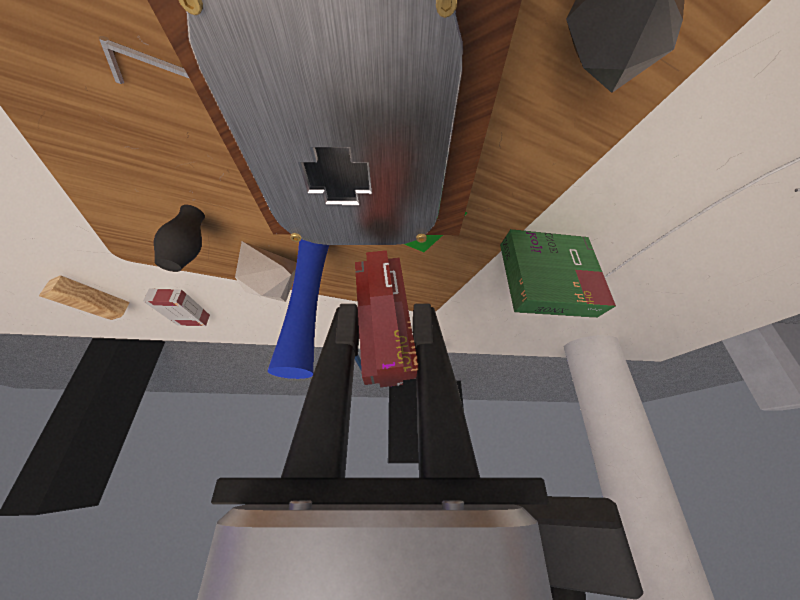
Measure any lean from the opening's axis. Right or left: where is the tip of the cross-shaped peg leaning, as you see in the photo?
left

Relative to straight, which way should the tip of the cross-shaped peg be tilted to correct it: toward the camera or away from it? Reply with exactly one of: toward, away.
toward

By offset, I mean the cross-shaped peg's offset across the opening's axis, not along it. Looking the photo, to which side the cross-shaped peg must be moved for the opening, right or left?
Left

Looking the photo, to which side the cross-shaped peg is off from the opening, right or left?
Right

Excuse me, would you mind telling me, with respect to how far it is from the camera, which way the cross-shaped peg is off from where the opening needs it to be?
Too far from the camera

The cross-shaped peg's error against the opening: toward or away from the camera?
Away

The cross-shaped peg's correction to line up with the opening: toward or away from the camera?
Toward
